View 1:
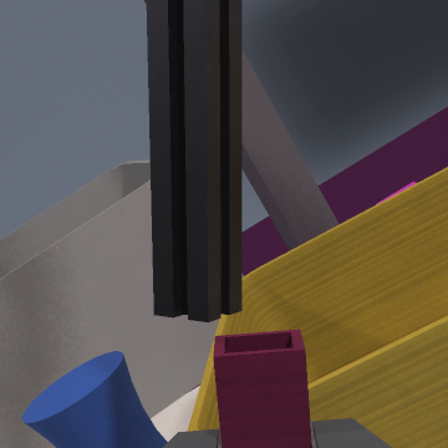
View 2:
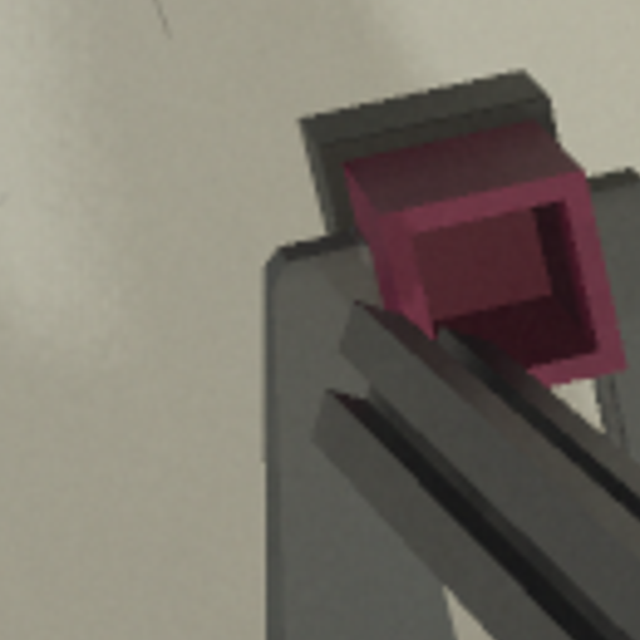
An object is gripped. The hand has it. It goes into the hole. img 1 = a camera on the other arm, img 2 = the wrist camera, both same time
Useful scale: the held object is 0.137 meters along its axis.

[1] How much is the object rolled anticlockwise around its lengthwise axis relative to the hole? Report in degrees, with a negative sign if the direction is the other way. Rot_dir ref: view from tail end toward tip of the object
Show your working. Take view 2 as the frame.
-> Across its tip, its midline runs from [380, 459] to [423, 320]
Matched to the hole, that would run from [418, 459] to [384, 319]
So it's rolled about 31° clockwise
Final answer: -31

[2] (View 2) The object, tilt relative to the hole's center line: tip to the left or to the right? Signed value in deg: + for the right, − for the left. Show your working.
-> Tip at [401, 390]
50 mm back along its center line: [592, 572]
If it were straight, that would be at [520, 585]
The difference has a component of 73.4 px to the right
At about 17.26 px/mm, that's 73.4 / 17.26 = 4.3 mm
Its tail end leans asin(4.3 / 50) = 5° that way, so its tip points to the left
Final answer: -5

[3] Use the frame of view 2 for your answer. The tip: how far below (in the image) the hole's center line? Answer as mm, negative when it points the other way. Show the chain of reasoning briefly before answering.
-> Tip at [401, 390], hole at [505, 293]
Gap along the axis ≈ 6.3 mm
Pushed straight in, it lands at [389, 369]
Its miss has a component of 68.0 px toward the bottom of the picture
Scale that way ≈ 14.15 px/mm
Offset = 68.0 / 14.15 = 4.8 mm
Final answer: +4.8
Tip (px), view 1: [198, 313]
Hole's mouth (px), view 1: [258, 342]
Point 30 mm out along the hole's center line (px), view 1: [243, 153]
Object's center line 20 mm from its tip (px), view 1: [196, 184]
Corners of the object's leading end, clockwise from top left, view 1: [153, 315], [189, 304], [241, 310], [208, 322]
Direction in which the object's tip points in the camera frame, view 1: [-0.02, 0.95, 0.30]
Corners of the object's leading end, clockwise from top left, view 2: [353, 299], [492, 341], [448, 478], [310, 439]
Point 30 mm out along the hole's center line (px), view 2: [581, 390]
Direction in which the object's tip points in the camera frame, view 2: [-0.38, -0.34, 0.86]
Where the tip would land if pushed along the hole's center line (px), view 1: [202, 351]

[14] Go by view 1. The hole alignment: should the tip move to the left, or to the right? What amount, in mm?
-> 9.2 mm right

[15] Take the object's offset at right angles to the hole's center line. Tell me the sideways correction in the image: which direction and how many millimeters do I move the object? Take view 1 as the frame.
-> Right, 9.2 mm
